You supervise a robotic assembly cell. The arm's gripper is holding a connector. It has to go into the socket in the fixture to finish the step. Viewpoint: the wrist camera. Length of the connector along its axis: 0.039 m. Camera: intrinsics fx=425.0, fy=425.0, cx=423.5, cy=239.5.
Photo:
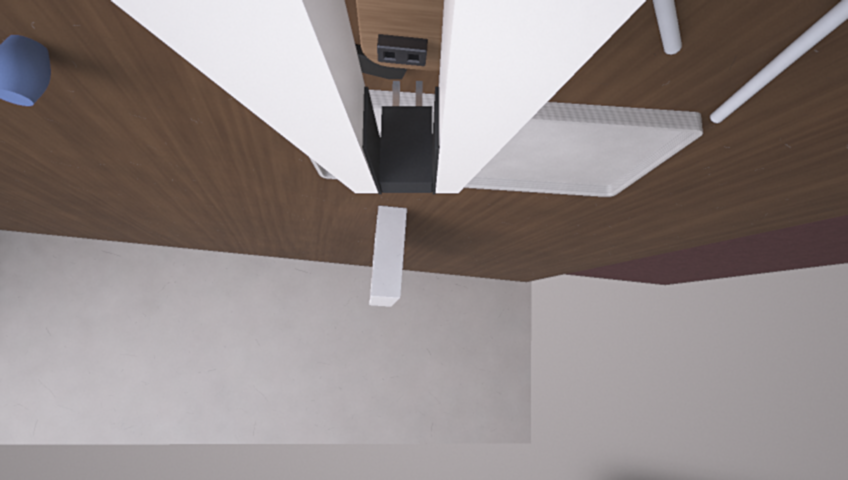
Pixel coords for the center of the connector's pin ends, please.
(407, 83)
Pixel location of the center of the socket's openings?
(401, 57)
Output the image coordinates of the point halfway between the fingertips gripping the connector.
(407, 170)
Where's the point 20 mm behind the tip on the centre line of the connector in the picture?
(407, 135)
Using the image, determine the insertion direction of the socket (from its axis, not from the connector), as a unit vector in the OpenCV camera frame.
[0.06, -0.97, 0.22]
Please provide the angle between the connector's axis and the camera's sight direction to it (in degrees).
56
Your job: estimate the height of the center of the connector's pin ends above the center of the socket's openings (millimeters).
4
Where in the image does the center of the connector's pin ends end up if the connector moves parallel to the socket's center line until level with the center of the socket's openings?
(408, 73)
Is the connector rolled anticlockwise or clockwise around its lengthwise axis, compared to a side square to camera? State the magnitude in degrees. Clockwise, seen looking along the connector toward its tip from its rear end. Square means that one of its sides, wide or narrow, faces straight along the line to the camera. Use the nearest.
2° anticlockwise
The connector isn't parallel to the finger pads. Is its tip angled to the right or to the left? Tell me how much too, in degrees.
0°
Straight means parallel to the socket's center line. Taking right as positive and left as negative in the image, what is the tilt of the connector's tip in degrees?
-3°
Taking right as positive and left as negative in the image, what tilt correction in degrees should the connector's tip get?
3°
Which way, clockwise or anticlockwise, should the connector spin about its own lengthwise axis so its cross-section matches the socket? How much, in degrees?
4° clockwise
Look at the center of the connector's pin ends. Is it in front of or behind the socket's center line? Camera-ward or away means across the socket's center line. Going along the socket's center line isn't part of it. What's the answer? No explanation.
behind
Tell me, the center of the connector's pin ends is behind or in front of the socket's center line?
behind
